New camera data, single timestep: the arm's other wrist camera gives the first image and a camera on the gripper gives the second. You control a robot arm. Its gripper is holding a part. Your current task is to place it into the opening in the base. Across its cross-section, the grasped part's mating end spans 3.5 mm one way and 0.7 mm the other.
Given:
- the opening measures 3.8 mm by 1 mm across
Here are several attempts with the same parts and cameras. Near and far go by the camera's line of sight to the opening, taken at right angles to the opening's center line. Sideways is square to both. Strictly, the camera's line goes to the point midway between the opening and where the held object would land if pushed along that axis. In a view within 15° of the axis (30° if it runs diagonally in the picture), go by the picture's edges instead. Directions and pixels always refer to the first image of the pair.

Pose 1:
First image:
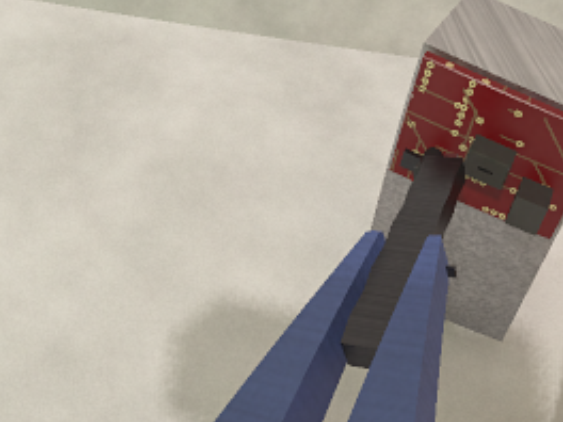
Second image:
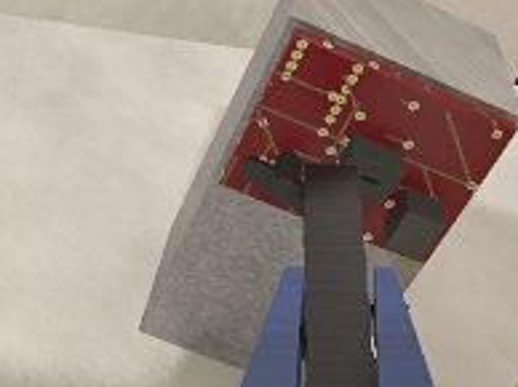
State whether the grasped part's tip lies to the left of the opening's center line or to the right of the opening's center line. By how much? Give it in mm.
9 mm left
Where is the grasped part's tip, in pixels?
[451, 154]
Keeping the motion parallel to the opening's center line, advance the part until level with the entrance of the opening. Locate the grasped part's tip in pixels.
[452, 152]
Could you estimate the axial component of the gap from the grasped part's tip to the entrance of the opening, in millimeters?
1

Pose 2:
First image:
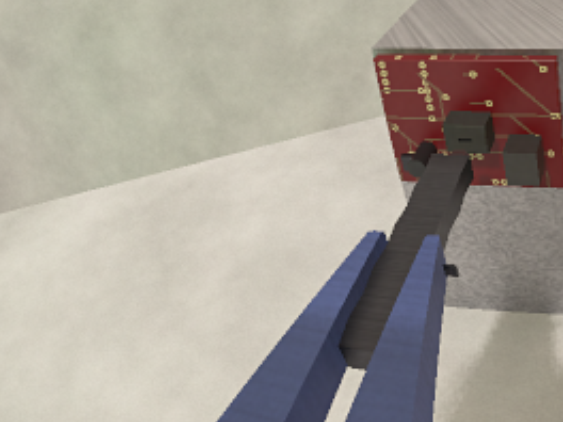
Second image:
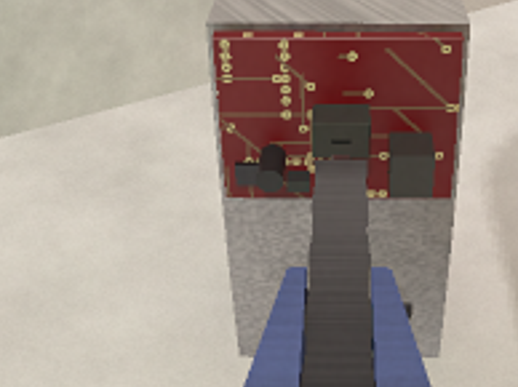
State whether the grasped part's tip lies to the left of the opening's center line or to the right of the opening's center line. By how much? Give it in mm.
0 mm
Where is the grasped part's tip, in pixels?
[459, 151]
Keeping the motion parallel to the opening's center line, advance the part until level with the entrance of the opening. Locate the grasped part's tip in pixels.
[465, 140]
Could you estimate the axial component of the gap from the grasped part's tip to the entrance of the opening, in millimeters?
5

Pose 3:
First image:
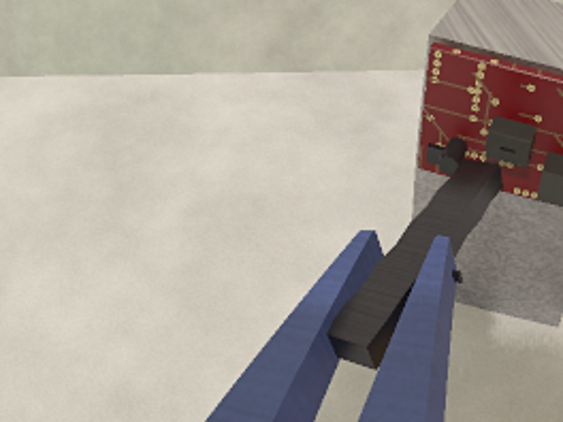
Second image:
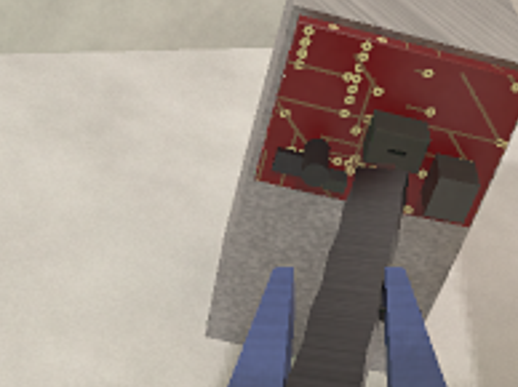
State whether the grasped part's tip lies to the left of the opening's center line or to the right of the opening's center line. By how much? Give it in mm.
2 mm left
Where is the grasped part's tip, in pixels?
[493, 159]
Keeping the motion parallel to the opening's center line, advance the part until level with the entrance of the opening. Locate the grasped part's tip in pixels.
[498, 147]
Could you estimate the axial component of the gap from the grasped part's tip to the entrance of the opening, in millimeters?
5

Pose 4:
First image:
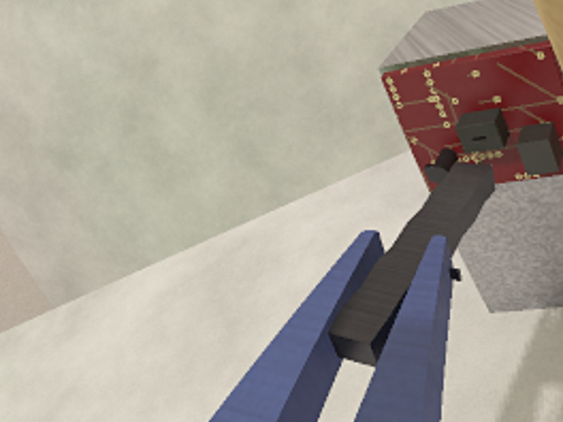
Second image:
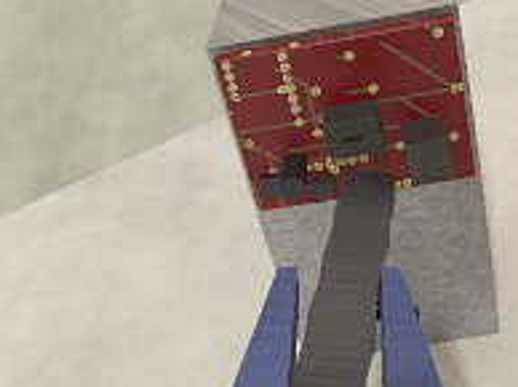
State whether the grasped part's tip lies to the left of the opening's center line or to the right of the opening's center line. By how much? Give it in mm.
3 mm right
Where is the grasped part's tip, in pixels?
[484, 162]
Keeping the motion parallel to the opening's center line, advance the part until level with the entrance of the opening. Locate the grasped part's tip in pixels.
[493, 141]
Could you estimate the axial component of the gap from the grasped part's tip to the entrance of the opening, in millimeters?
9
